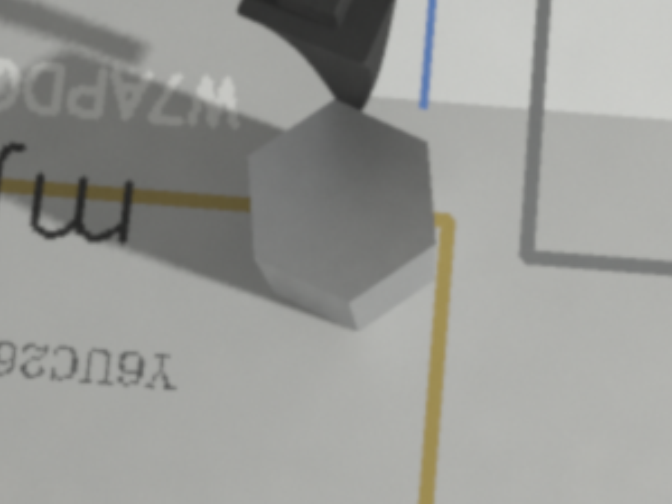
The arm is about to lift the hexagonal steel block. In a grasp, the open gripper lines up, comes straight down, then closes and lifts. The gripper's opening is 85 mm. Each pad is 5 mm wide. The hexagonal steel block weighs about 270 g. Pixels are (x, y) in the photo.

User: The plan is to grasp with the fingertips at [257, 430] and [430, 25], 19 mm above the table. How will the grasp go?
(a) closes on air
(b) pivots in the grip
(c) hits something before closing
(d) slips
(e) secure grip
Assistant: e
